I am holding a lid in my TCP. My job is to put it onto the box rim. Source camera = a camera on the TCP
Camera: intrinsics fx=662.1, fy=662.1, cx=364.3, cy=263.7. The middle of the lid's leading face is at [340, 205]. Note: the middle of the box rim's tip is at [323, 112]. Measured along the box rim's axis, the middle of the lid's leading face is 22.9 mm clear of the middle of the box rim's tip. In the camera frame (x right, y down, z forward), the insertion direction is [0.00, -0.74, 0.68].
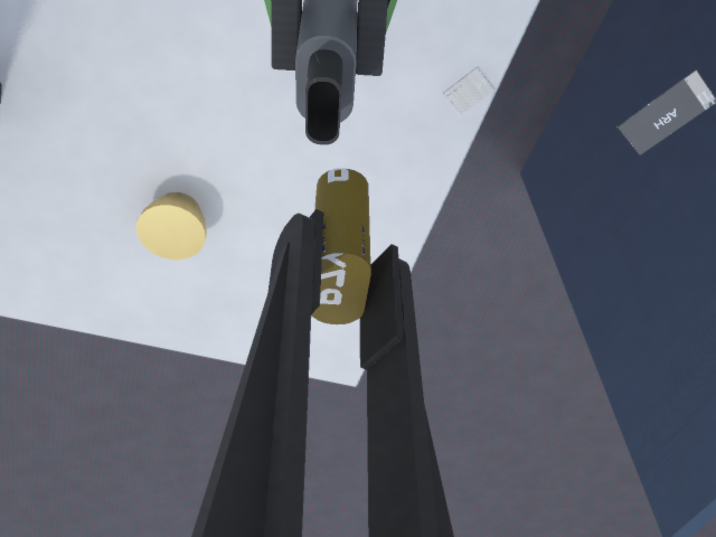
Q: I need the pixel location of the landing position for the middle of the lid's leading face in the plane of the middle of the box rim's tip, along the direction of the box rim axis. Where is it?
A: [342, 147]

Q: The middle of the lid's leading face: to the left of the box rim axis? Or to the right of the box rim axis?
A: Right

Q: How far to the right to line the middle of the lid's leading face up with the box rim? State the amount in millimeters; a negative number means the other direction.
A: -5.7

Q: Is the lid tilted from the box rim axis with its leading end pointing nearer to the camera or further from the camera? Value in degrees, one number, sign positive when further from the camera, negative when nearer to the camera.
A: 0

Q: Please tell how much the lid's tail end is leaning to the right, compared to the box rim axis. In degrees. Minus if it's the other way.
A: 1

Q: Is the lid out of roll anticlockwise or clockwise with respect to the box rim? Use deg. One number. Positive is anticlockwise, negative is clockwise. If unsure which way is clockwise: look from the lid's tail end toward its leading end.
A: -3

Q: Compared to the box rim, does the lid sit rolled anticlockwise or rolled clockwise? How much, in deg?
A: Clockwise, 3 degrees

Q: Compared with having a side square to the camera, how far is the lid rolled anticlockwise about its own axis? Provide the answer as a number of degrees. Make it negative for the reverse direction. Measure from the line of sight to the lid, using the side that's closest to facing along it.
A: -5

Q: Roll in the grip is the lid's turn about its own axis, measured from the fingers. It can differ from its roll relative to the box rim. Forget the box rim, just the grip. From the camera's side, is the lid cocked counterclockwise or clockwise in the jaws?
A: counterclockwise

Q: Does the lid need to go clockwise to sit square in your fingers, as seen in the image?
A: Yes

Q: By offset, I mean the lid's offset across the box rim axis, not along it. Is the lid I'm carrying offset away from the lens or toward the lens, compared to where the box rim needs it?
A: It's offset away from the lens.

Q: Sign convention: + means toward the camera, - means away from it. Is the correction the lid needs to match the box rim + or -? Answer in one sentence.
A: The correction is +.
